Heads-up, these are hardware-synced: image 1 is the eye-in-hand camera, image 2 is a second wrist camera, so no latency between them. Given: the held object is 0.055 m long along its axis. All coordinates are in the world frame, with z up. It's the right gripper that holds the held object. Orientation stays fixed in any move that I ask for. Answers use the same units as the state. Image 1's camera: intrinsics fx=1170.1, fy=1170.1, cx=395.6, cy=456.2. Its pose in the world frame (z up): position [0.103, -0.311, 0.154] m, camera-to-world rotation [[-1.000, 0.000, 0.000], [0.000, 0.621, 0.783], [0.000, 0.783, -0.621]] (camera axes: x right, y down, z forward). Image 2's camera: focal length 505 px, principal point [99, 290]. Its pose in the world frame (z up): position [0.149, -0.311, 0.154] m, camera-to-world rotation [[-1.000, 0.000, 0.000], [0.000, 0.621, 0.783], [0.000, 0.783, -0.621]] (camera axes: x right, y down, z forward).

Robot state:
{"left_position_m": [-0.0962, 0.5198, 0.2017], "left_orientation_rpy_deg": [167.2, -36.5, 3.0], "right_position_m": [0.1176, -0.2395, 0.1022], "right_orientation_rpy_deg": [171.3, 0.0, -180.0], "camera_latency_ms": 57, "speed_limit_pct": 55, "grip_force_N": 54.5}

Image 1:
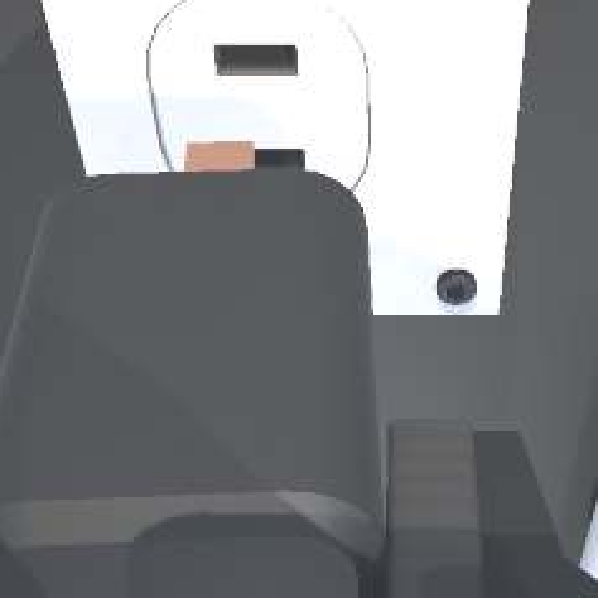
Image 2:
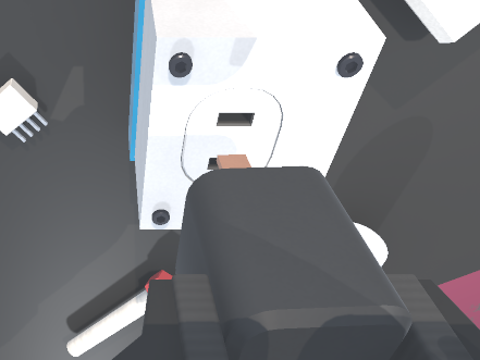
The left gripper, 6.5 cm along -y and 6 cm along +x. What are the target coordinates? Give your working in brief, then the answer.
Now at [-0.0962, 0.5198, 0.2017]
Move by [0.0600, -0.0650, 0.0000]
x: -0.0962 + 0.0600 = -0.0362
y: 0.5198 - 0.0650 = 0.4548
z: 0.2017 + 0.0000 = 0.2017
Answer: [-0.0362, 0.4548, 0.2017]
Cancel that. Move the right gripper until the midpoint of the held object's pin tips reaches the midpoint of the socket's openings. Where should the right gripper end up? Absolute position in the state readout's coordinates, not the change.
[0.1150, -0.2414, 0.0900]
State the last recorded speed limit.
55%
